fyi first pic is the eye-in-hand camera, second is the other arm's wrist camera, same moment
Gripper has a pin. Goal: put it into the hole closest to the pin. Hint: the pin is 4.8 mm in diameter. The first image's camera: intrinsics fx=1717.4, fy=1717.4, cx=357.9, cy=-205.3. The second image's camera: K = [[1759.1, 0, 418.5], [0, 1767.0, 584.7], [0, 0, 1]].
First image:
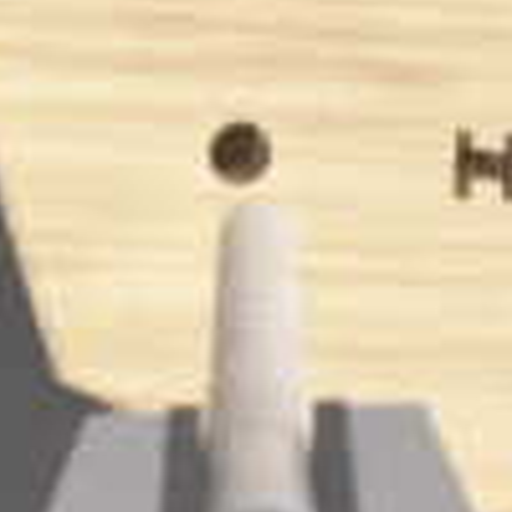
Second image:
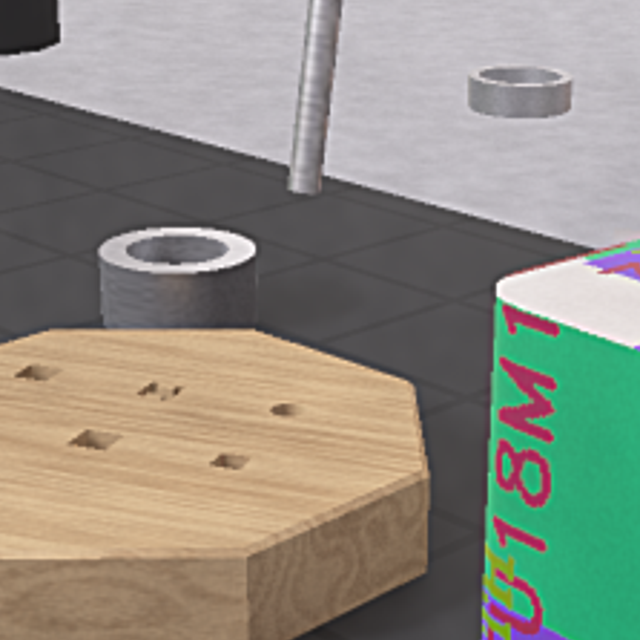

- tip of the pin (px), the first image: [254, 236]
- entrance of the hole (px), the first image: [240, 153]
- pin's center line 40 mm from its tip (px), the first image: [258, 480]
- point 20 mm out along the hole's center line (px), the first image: [264, 177]
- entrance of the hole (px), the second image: [288, 410]
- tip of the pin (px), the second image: [303, 190]
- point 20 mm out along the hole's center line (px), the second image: [286, 284]
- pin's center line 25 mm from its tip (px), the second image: [324, 13]
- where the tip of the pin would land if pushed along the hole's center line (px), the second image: [305, 406]
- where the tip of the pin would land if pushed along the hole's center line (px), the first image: [215, 181]
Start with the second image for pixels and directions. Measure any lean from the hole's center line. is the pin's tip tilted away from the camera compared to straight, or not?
no
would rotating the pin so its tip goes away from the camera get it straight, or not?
yes
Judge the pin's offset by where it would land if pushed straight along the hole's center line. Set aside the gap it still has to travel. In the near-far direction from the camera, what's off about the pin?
It's too far from the camera.
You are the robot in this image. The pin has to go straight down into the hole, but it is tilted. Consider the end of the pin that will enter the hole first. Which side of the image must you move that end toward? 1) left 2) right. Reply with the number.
2
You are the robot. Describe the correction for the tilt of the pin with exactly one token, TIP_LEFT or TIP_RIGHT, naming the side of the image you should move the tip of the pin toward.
TIP_RIGHT
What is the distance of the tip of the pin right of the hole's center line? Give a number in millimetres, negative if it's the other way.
2.7
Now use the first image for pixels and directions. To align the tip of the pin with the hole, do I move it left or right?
right
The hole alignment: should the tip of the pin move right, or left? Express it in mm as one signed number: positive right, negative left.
2.1
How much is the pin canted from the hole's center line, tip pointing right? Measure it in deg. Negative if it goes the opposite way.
5
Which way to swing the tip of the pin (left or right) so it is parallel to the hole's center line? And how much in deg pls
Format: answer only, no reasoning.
left, 5°
